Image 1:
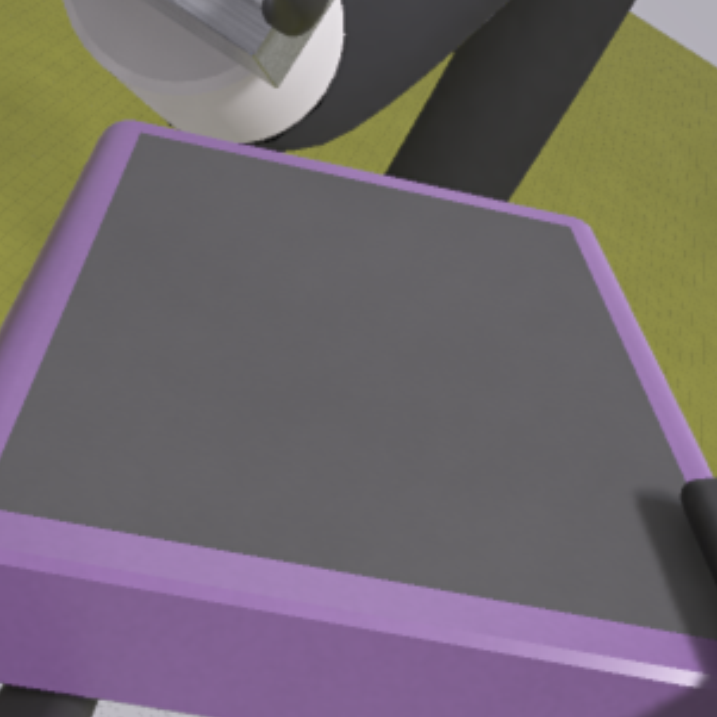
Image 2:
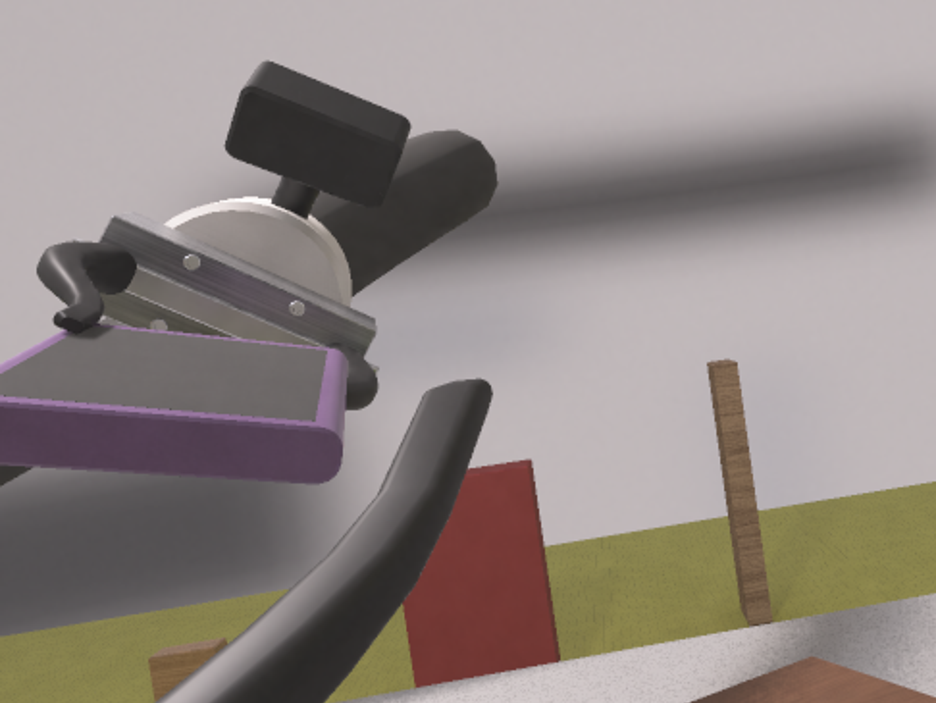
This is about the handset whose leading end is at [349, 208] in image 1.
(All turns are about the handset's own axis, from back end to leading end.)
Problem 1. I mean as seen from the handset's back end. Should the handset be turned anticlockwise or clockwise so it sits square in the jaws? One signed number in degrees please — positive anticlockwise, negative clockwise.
18.5
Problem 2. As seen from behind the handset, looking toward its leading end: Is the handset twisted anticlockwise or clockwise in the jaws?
Clockwise
